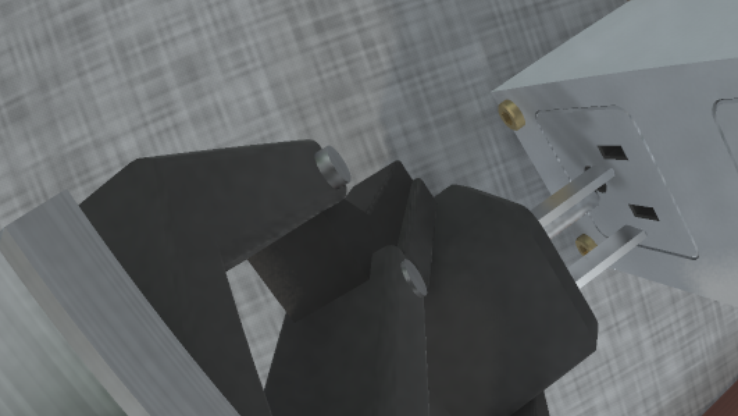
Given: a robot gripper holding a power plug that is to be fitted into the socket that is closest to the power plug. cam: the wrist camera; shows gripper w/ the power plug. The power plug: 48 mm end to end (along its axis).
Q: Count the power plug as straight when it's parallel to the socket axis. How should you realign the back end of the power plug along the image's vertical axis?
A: Tilt it down
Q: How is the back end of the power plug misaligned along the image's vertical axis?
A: Tilted up
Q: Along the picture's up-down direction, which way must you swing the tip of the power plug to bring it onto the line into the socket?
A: Upward
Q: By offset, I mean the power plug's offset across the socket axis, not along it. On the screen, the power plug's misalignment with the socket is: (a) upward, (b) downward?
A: (b) downward
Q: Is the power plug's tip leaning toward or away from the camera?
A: It's leaning toward the camera.
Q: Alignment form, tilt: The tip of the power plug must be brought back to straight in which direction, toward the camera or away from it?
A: The tip must be brought back 5° away from the camera.
